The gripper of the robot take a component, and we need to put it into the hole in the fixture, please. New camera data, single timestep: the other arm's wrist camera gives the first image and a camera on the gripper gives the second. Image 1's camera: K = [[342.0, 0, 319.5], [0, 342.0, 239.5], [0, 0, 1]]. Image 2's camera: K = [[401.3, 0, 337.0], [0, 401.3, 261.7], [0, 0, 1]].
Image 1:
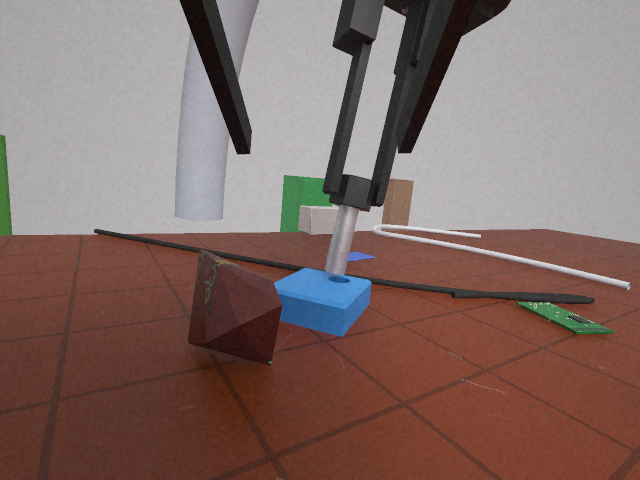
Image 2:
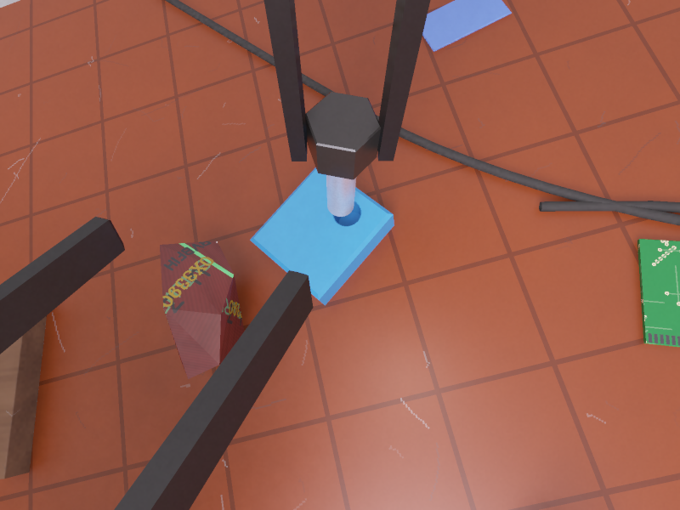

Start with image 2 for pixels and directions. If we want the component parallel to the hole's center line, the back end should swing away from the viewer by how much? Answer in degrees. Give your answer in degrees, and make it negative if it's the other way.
-1
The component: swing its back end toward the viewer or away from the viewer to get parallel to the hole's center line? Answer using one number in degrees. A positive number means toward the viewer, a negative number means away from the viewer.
+1
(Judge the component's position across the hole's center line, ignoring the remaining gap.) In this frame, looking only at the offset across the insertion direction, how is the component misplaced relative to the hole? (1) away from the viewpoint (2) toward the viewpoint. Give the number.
1
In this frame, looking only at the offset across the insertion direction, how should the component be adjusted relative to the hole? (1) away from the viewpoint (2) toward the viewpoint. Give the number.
2
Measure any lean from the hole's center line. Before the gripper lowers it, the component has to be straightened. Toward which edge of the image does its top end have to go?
Left
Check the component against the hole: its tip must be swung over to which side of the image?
Right
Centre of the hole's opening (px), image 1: [339, 279]
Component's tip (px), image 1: [334, 272]
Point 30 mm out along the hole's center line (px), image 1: [344, 227]
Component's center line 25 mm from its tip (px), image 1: [344, 229]
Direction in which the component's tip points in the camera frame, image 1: [-0.22, 0.97, 0.04]
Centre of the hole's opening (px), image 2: [347, 212]
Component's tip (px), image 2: [340, 204]
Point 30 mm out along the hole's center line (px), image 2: [335, 181]
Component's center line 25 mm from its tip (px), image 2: [341, 172]
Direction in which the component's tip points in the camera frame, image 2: [-0.01, 0.35, 0.94]
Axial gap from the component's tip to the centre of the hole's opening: 3.5 mm
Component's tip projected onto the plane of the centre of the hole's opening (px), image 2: [341, 208]
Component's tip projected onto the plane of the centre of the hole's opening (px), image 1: [333, 278]
